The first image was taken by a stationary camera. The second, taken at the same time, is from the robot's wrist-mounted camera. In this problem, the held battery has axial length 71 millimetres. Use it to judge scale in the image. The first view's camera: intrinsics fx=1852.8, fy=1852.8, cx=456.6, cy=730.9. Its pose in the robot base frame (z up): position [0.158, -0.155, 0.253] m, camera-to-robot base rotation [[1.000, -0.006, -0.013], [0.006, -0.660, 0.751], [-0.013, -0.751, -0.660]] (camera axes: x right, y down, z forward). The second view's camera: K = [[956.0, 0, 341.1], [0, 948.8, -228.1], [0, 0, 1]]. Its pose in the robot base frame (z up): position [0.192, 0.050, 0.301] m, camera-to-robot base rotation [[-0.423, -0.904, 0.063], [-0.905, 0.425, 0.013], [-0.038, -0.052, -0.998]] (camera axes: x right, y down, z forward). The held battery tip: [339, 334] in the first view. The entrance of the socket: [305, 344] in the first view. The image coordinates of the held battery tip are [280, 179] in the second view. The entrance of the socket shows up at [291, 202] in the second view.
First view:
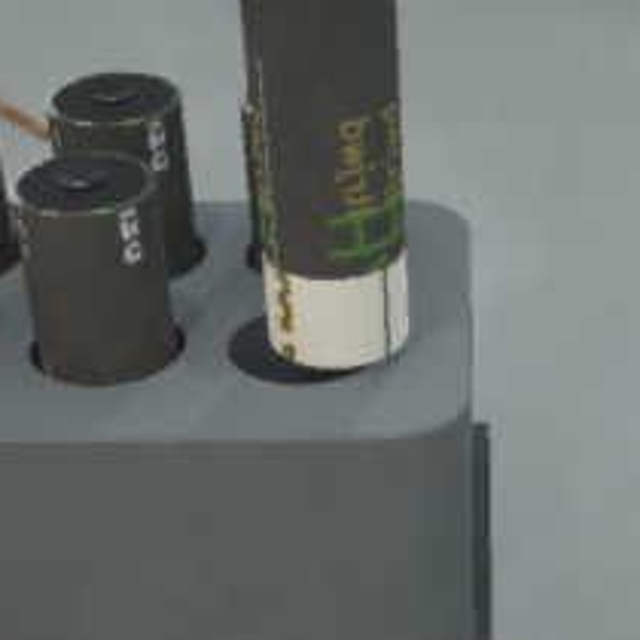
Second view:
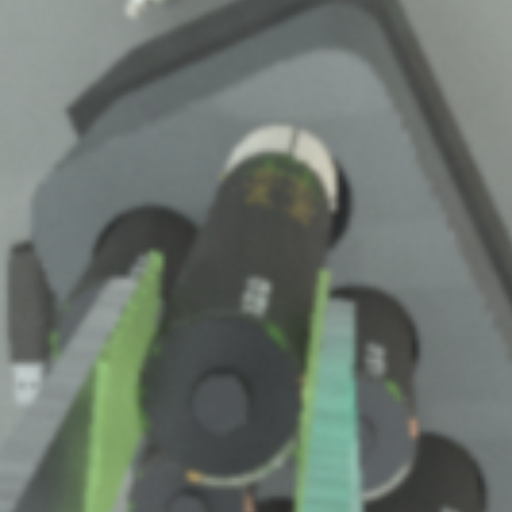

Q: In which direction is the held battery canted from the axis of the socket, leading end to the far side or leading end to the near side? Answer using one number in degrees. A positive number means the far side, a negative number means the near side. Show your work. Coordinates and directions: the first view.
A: If it were straight, the held battery would be seen about 61° from end-on
It's seen about 61° from end-on
Its rear end leans 61 - 61 = 0°
So: 0

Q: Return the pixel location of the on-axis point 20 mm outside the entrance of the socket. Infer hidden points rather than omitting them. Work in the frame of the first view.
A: [296, 222]

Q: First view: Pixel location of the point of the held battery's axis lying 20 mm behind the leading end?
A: [331, 211]

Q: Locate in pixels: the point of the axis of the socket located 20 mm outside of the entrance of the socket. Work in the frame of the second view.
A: [281, 247]

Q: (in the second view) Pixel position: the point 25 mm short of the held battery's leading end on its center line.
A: [265, 235]

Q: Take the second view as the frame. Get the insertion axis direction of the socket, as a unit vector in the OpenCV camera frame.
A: [0.04, 0.05, 1.00]

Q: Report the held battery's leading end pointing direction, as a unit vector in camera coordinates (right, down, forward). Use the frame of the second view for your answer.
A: [0.04, 0.05, 1.00]

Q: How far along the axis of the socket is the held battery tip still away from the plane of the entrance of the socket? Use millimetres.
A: 1.9 mm

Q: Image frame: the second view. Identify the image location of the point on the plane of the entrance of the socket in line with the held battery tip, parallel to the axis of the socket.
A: [281, 176]

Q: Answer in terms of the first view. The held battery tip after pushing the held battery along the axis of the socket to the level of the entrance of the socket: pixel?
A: [339, 345]

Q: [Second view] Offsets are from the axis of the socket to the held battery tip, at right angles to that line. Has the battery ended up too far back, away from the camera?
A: No

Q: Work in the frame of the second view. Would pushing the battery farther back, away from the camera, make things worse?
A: No

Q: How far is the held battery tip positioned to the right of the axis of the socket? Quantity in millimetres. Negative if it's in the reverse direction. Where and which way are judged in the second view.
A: -3.0

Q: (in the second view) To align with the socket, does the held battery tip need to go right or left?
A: right
